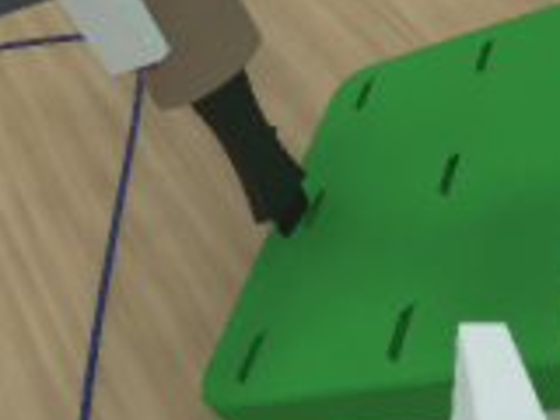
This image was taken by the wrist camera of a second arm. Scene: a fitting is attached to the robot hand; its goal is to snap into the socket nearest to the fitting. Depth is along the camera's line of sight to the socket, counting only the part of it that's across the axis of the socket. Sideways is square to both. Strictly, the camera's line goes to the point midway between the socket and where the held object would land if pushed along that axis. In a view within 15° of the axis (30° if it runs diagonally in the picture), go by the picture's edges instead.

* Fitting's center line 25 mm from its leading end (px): [252, 146]
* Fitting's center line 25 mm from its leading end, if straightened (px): [241, 153]
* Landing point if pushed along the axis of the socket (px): [298, 226]
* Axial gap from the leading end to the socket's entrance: 1.3 mm
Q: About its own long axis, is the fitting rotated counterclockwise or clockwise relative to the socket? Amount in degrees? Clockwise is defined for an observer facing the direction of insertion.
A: Can't tell exactly from this view: probably between 30.0° clockwise and 2.0° clockwise. A closer look or another angle would help.
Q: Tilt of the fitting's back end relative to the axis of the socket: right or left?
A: Right
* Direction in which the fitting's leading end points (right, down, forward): [0.41, 0.76, 0.51]
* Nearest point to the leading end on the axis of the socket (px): [311, 205]
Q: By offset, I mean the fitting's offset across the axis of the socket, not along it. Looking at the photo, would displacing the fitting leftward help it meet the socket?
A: No
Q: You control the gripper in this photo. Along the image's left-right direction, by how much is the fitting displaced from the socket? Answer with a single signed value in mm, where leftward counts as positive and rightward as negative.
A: +6.0 mm
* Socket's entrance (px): [314, 209]
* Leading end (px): [295, 223]
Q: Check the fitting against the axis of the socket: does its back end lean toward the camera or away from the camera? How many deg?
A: 0.2° away
